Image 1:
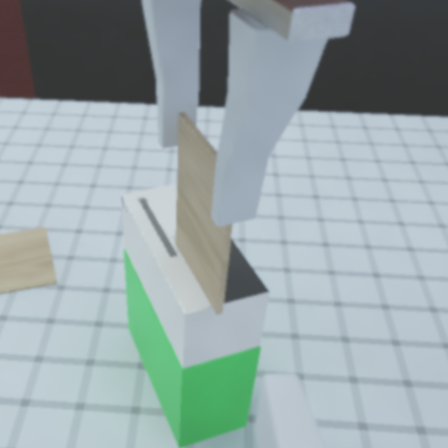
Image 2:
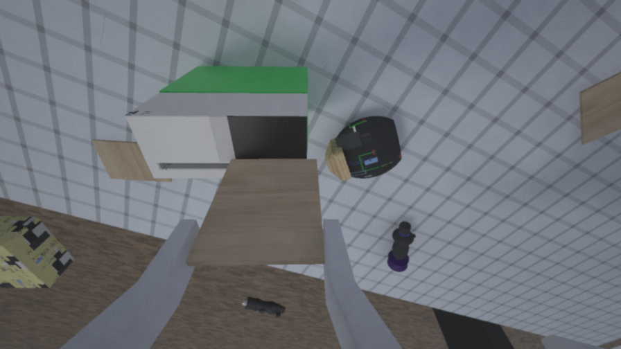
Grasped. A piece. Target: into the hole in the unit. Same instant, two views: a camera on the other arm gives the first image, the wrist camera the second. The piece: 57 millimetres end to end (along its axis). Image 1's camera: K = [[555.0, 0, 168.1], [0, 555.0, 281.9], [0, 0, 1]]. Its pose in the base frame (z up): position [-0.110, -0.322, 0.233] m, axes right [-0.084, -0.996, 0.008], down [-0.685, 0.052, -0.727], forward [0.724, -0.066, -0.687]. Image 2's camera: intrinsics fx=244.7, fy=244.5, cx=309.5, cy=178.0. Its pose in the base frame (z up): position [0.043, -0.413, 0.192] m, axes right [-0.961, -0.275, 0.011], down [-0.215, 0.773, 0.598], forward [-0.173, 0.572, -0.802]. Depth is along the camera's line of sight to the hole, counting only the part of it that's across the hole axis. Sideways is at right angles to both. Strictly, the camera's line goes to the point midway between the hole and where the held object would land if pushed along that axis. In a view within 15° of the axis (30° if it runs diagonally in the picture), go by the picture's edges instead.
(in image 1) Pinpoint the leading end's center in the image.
(197, 276)
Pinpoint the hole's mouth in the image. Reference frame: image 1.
(156, 224)
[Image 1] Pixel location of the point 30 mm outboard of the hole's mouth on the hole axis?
(156, 162)
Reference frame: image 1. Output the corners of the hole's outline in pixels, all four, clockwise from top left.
(137, 198), (144, 196), (178, 254), (170, 256)
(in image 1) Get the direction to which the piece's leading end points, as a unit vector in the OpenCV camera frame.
[-0.01, 0.72, 0.69]
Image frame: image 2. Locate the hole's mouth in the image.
(202, 166)
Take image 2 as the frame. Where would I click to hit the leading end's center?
(274, 160)
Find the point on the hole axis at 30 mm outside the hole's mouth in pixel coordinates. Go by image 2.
(176, 209)
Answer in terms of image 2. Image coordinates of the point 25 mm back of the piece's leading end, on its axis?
(268, 194)
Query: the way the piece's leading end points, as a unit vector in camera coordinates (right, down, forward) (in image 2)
[-0.02, -0.60, 0.80]
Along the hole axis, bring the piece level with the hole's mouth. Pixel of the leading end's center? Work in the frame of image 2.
(274, 160)
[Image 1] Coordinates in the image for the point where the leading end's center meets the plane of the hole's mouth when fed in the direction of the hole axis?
(197, 277)
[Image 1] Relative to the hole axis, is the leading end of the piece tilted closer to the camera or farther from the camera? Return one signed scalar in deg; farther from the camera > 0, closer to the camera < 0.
1
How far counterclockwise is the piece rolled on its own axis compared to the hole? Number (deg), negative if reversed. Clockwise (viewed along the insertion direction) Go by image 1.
0
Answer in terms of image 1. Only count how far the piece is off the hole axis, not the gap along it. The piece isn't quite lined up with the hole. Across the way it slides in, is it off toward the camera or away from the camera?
toward
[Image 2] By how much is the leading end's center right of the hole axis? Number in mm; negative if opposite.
30.0
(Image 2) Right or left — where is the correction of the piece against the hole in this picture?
Left
